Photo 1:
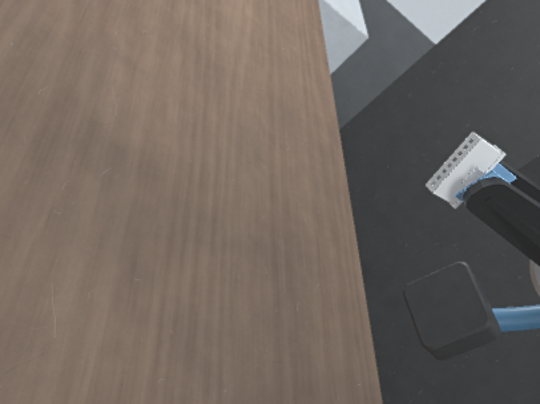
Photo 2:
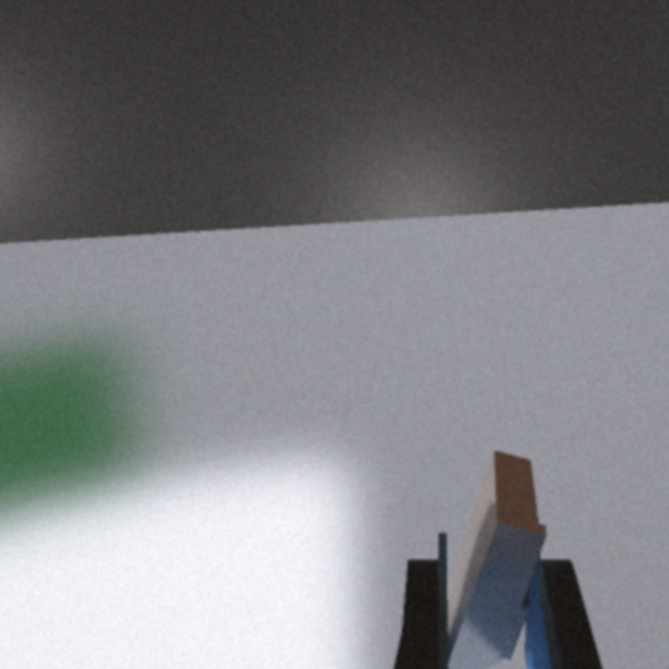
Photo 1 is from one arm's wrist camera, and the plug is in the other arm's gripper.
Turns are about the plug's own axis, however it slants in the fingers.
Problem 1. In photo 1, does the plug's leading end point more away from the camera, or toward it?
toward
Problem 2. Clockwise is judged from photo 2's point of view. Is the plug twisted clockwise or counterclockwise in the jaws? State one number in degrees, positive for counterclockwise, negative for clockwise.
-15.6
